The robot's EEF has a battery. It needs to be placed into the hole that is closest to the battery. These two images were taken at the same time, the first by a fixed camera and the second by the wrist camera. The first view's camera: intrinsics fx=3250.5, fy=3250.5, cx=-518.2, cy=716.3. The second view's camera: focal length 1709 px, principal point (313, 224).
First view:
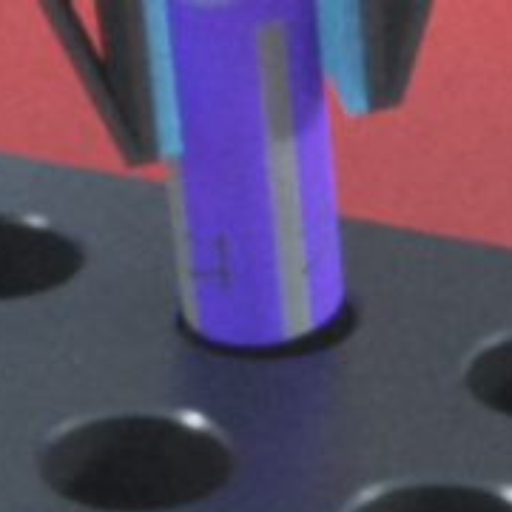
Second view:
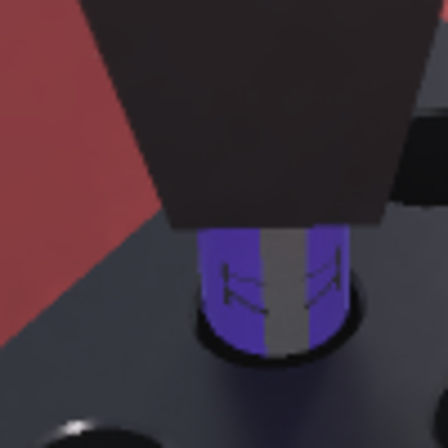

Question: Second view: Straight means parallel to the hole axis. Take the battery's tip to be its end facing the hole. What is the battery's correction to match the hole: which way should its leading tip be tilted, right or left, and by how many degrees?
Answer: Right, 3 degrees
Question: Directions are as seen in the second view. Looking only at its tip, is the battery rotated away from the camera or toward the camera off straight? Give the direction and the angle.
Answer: Away from the camera, 8°
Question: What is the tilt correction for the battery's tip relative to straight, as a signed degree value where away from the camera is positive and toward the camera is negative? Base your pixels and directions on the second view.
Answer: -8°
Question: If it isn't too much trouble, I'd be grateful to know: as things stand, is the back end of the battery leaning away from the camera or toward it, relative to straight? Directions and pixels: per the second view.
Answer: Toward
